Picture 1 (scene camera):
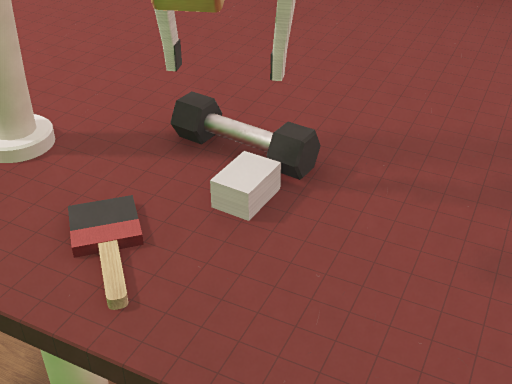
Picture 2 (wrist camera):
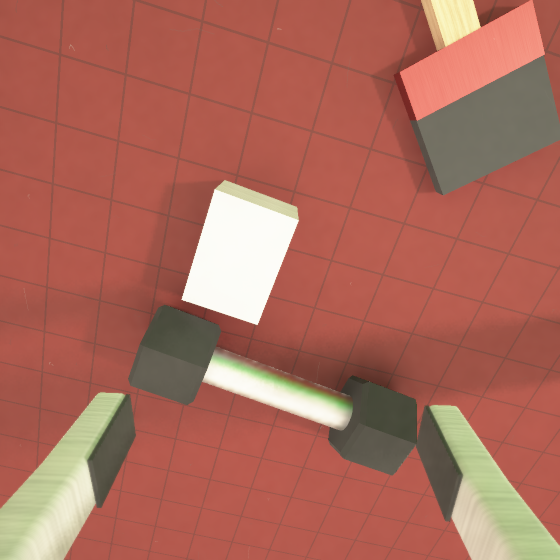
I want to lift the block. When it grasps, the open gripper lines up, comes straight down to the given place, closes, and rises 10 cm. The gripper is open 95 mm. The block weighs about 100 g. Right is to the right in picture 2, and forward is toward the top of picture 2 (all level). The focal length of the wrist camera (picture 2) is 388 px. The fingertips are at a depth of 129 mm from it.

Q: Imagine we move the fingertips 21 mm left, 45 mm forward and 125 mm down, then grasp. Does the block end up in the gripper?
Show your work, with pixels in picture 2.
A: Open fingertips: [164, 205] and [326, 211]
Their height above the table: 13 mm
Way in: clear.
The fingers overlap it by 21 mm from their tips.
Width at the pads: 50 mm
Once gripped, the pads press on it about 10° from head-on.
Weight: about 100 g
Center of mass: [241, 252], 27 mm horizontally from the middle of where it's gripped
The pads can hold that.
Answer: Yes

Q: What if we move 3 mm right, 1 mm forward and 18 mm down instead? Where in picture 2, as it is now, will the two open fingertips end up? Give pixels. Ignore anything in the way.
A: [158, 379] and [412, 388]

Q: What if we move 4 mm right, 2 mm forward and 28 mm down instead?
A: [167, 362] and [407, 371]

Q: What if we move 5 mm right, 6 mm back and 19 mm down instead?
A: [165, 392] and [414, 402]

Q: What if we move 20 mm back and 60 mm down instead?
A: [183, 362] and [376, 369]

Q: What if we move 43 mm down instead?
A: [169, 346] and [388, 354]

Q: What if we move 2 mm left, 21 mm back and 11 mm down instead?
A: [145, 438] and [396, 448]

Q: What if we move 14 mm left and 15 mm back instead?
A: [99, 449] and [372, 460]
